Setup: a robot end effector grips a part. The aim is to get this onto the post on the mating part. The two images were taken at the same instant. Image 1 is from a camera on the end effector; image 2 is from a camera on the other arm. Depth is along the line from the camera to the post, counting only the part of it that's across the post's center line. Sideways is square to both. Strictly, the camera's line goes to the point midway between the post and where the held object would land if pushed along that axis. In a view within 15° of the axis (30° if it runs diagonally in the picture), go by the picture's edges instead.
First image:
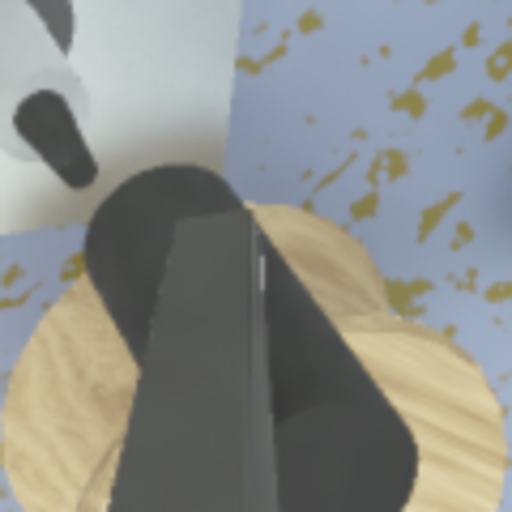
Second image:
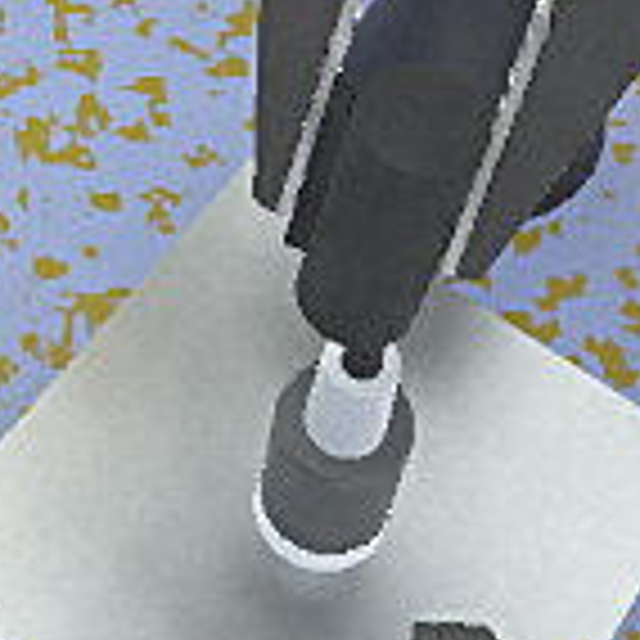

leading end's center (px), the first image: (163, 236)
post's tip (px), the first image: (80, 173)
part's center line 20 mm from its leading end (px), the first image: (259, 387)
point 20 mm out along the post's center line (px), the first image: (179, 316)
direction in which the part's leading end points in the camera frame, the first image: [-0.34, -0.38, 0.86]
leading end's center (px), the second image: (356, 296)
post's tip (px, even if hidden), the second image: (373, 318)
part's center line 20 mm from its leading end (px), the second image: (397, 186)
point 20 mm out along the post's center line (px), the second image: (401, 219)
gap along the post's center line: 9 mm
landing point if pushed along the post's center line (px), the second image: (345, 336)
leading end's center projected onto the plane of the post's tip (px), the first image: (122, 180)
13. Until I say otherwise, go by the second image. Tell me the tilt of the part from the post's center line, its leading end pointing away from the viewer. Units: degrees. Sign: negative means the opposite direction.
-3
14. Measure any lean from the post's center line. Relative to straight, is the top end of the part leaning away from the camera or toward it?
It leans 3 degrees away from the camera.
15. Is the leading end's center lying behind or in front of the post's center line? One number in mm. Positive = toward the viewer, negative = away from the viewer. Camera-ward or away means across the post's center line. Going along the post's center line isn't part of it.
3
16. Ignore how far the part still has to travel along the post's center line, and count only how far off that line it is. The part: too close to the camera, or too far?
Too close
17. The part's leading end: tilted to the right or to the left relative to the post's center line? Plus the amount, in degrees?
3° left
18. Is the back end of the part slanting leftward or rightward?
It slants rightward.
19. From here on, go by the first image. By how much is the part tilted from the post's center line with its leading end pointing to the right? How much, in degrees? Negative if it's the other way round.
2
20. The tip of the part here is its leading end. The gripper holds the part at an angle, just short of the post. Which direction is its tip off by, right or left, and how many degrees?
Right, 2 degrees
